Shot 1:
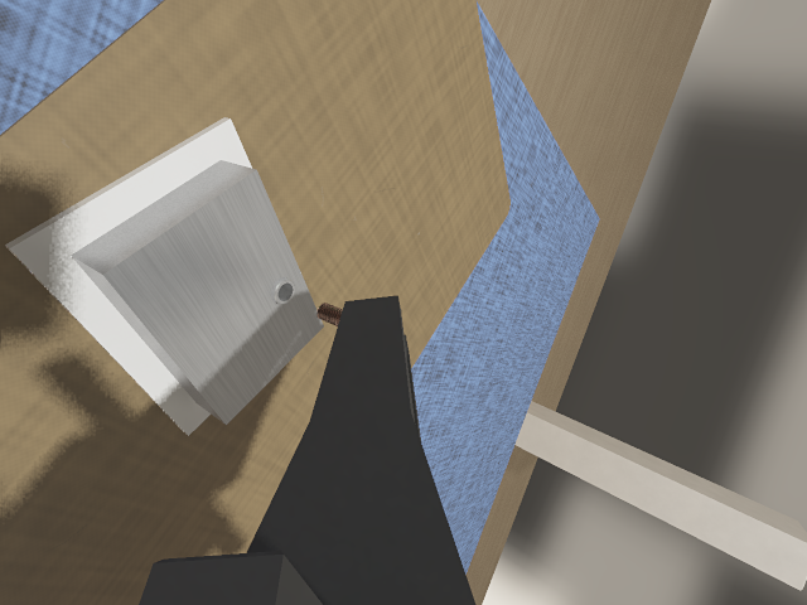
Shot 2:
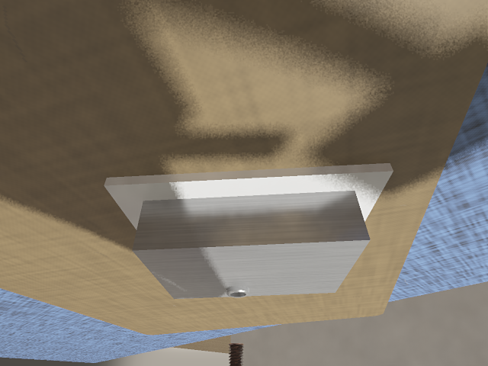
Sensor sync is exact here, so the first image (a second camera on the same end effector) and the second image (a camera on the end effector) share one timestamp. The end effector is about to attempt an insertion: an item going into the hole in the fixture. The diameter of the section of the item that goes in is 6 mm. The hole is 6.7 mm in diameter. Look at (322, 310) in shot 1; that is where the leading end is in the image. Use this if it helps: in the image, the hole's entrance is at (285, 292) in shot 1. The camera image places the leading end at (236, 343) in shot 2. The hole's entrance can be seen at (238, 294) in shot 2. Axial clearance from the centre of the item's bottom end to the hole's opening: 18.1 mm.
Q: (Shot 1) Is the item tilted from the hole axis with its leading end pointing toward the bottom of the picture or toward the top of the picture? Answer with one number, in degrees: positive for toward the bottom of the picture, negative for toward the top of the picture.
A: 1.4
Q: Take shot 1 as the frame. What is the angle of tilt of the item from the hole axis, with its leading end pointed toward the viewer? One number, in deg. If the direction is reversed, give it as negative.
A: 3.4
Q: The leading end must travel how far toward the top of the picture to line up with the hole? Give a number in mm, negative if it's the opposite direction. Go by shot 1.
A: 0.5
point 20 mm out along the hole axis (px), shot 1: (325, 310)
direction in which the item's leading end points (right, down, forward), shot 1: [-0.83, -0.31, 0.46]
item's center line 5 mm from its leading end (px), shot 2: (235, 359)
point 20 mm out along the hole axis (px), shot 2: (238, 349)
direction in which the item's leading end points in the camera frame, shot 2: [0.01, -0.83, 0.56]
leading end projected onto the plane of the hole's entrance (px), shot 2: (235, 294)
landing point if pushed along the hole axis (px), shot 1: (286, 294)
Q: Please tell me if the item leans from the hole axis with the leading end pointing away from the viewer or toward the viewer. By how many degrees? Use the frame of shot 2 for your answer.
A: 3.1 degrees toward
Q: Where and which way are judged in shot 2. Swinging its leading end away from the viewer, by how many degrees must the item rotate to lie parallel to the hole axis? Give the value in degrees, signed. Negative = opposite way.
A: 3.1
